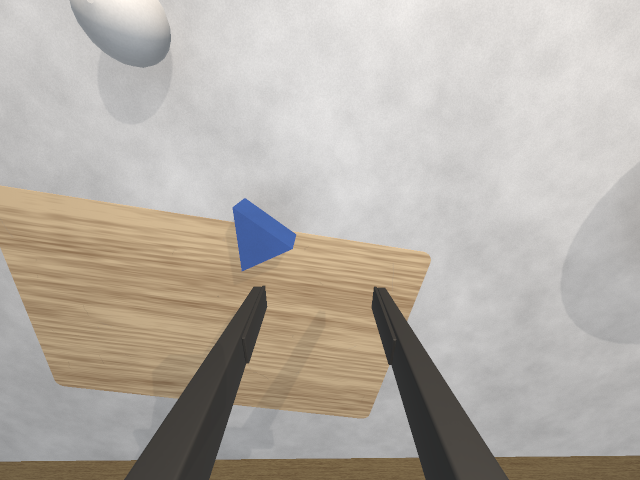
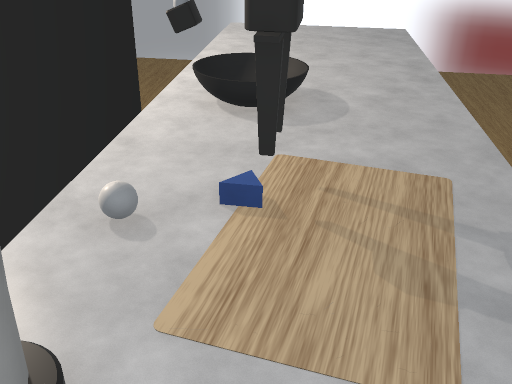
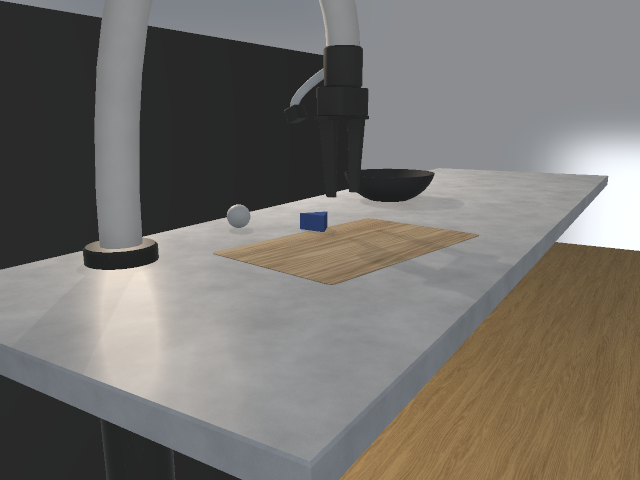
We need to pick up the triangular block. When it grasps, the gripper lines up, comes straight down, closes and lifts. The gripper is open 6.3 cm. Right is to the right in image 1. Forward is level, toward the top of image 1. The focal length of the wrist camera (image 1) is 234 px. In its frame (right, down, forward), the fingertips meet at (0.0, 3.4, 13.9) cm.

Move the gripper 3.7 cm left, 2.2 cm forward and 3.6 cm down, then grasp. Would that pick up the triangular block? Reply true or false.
true
